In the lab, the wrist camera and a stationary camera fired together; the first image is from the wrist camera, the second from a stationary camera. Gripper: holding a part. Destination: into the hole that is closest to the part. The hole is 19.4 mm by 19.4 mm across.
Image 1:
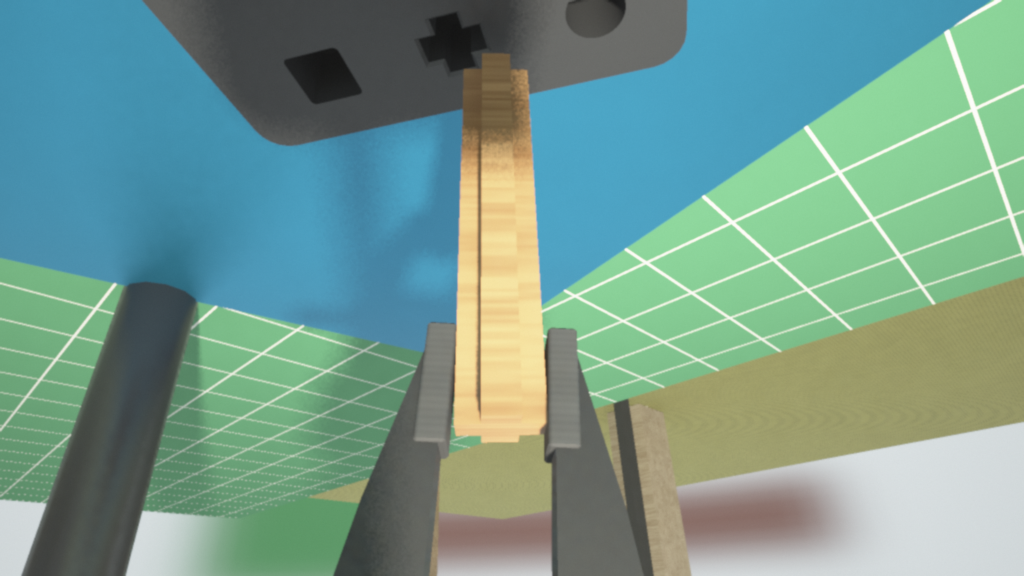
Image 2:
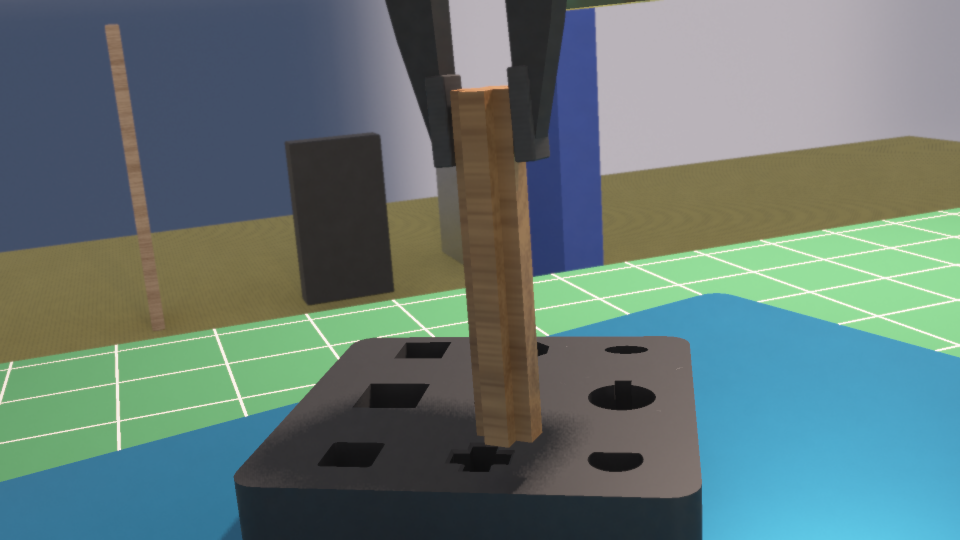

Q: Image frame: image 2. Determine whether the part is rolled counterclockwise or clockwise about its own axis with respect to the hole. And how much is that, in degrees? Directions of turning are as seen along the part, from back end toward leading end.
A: clockwise, 16.0°

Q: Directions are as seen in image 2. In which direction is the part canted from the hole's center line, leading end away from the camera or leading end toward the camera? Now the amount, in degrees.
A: toward, 0.5°

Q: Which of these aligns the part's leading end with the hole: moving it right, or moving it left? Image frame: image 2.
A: left

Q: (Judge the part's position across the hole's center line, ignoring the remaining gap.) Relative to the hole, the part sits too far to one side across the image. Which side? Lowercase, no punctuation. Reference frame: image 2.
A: right

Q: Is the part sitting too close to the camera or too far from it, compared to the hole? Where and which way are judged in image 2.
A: Too close

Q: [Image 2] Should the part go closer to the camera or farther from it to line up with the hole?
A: Farther
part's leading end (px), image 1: [495, 80]
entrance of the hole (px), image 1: [453, 46]
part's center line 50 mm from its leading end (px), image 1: [497, 211]
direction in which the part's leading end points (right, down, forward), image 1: [-0.02, -0.86, 0.51]
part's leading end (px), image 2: [509, 433]
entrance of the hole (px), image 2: [480, 456]
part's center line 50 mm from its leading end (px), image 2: [498, 279]
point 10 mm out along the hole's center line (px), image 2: [478, 428]
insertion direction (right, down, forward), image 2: [0.06, 0.97, 0.25]
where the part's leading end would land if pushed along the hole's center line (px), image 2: [511, 466]
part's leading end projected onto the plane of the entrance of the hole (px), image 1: [494, 55]

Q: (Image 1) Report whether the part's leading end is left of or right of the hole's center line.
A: right

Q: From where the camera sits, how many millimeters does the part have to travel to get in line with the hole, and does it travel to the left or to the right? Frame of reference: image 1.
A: 13 mm, to the left
